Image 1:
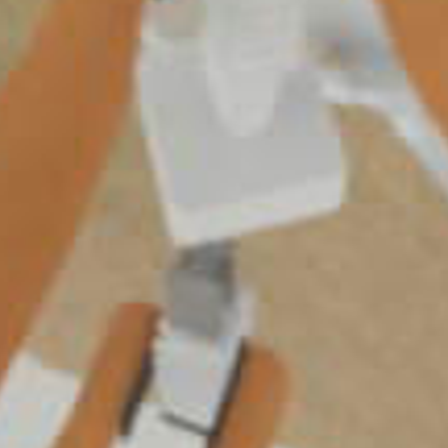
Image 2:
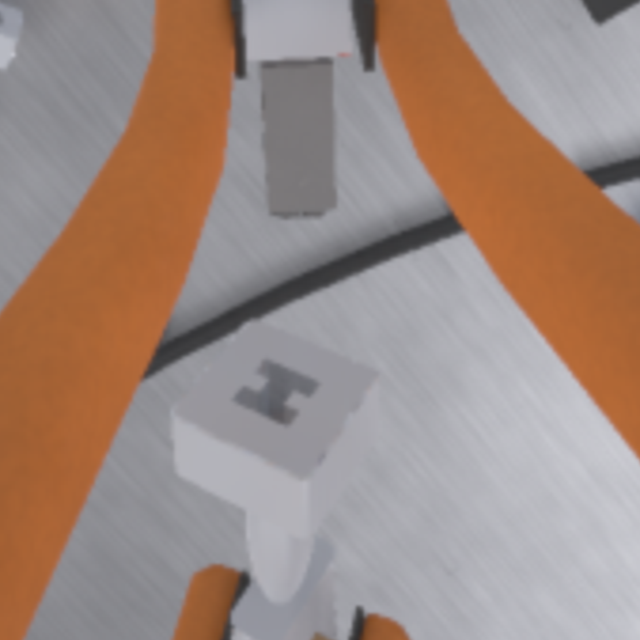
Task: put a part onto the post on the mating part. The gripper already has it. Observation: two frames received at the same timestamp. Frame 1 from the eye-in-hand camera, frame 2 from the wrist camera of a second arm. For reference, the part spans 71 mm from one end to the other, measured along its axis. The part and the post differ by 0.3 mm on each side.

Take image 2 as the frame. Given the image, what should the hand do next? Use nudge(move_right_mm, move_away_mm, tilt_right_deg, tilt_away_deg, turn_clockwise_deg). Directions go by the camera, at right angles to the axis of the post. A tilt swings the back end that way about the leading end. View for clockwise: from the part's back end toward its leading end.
nudge(3.5, -2.1, 0, 0, 34)
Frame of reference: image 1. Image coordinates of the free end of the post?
[202, 256]
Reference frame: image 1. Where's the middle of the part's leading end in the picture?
[237, 148]
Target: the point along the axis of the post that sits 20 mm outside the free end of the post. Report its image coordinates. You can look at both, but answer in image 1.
[201, 187]
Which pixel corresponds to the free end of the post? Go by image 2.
[300, 201]
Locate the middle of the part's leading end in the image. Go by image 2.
[276, 391]
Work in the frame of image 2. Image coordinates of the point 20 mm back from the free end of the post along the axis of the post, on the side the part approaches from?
[305, 350]
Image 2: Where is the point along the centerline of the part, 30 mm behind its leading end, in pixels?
[284, 580]
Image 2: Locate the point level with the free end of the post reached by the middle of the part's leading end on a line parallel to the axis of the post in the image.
[267, 189]
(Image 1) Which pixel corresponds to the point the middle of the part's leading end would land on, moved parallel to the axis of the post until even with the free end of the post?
[234, 248]
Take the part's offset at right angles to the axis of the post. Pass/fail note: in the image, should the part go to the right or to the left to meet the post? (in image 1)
To the left
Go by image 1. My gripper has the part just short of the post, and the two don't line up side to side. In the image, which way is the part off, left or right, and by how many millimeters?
Right, 4.0 mm
